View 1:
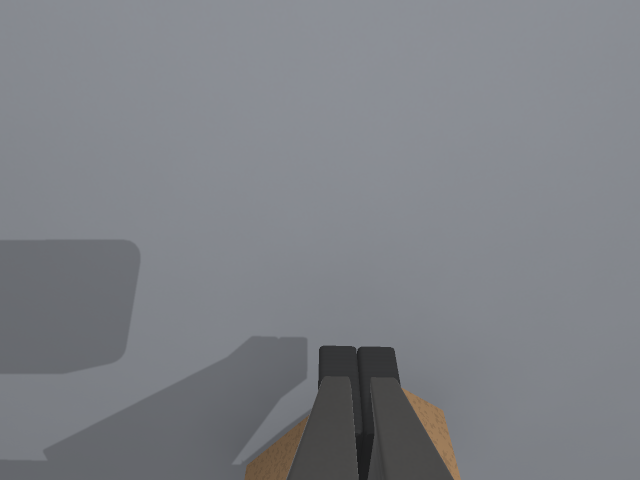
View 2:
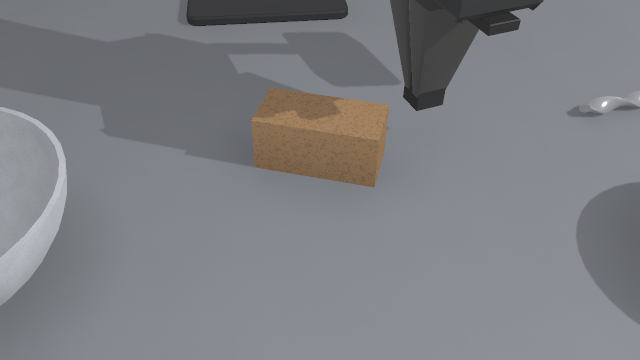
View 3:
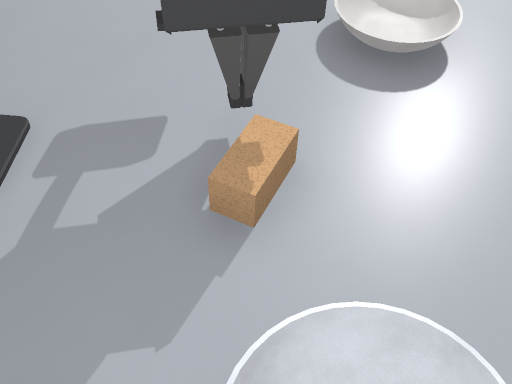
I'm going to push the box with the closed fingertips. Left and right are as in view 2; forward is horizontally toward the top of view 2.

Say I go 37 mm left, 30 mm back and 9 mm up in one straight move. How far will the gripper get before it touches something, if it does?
About 20 mm
